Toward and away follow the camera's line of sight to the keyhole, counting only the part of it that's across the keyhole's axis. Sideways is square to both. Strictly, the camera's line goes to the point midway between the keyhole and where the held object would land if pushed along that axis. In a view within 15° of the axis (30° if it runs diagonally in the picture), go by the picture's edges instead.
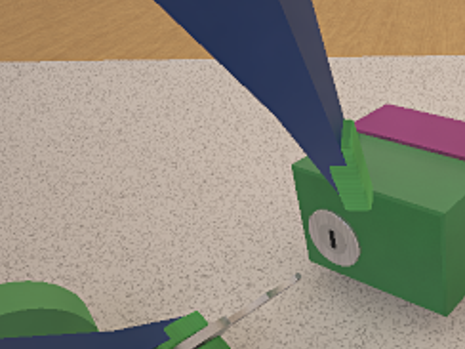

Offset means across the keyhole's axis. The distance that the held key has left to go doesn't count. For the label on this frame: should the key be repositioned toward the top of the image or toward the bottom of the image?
Top
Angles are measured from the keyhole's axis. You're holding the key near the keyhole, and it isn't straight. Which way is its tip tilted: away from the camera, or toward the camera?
toward
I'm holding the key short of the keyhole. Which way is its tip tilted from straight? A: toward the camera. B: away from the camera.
A
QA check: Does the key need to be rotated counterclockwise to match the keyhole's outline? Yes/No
Yes
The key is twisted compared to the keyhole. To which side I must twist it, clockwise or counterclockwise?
Counterclockwise
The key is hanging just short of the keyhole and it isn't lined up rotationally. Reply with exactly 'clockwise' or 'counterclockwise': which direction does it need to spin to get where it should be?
counterclockwise
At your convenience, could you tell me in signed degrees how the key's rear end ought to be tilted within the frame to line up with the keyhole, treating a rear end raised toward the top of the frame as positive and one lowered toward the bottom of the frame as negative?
-4°
